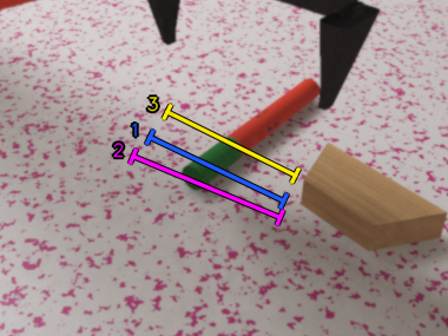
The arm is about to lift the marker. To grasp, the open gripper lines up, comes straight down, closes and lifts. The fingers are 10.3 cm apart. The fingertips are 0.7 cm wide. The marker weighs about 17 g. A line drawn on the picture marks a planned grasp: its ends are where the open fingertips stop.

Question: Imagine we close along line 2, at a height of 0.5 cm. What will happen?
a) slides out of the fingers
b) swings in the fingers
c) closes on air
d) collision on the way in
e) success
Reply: e
